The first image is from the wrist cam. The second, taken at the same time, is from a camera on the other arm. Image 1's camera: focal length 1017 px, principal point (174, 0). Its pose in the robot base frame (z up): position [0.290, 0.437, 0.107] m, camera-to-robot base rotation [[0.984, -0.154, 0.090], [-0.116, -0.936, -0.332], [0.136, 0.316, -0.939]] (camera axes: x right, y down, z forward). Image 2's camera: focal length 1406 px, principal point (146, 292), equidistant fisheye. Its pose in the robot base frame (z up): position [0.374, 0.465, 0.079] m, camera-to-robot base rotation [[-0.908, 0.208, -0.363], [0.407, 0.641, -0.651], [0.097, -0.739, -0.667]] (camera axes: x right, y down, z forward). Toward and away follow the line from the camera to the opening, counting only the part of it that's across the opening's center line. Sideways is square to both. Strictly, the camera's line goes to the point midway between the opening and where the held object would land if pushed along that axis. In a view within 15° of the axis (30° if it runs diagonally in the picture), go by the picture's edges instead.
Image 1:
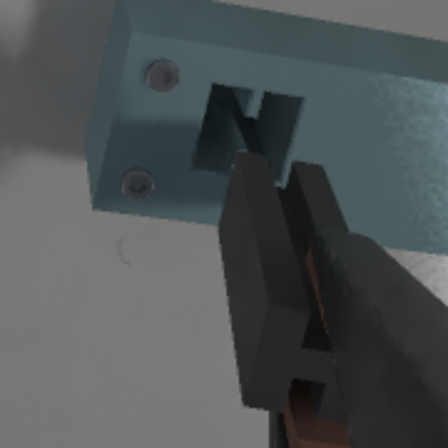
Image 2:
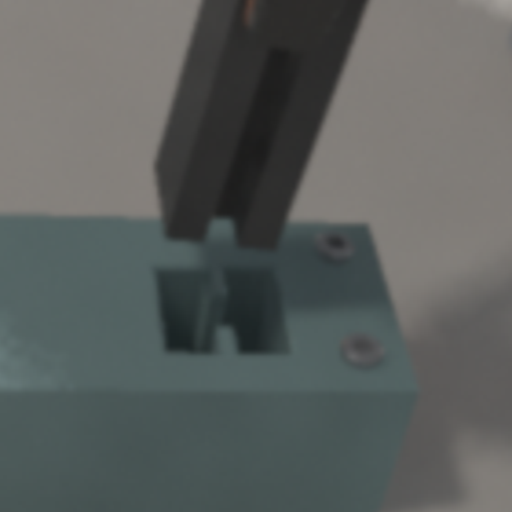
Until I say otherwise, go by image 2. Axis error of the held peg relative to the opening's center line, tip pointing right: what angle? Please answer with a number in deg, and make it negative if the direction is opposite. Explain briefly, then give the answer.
Tip at (213, 207)
20 mm back along its center line: (263, 56)
If it were straight, that would be at (238, 50)
The difference has a component of 25.1 px right
At about 10.15 px/mm, that's 25.1 / 10.15 = 2.5 mm
Its tail end leans asin(2.5 / 20) = 7° that way, so its tip points left
Final answer: -7
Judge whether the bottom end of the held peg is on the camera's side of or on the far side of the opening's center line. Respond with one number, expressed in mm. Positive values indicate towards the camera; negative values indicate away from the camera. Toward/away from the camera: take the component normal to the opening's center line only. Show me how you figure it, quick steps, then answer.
Image 2: tip at (213, 207), opening at (222, 307)
Image 1: tip at (269, 197), opening at (247, 134)
Let g be the gap along the axis, d the offset away from image 2's camera, and s the offset to the right in image 2
s ≈ -2.8 mm
In image 2 it looks 10.4 mm out along the axis: 0.74 g + 0.67 d + 0.01 s = 10.4
In image 1 it looks -0.8 mm across the axis (right is positive): -0.76 d - 0.65 s = -0.8
Solving: g = 11.0 mm, d = 3.4 mm
Final answer: -3.4
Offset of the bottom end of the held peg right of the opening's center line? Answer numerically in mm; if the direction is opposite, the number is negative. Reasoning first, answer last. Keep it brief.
Tip at (213, 207), opening at (222, 307)
Gap along the axis ≈ 10.9 mm
Pushed straight in, it lands at (201, 283)
Its miss has a component of 25.3 px left
Scale that way ≈ 9.0 px/mm
Offset = 25.3 / 9.0 = 2.8 mm
Final answer: -2.8
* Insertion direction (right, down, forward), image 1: [-0.14, -0.32, 0.94]
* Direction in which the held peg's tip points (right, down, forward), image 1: [-0.03, -0.26, 0.96]
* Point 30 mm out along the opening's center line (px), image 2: (263, 80)
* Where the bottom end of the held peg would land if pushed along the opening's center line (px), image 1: (253, 160)
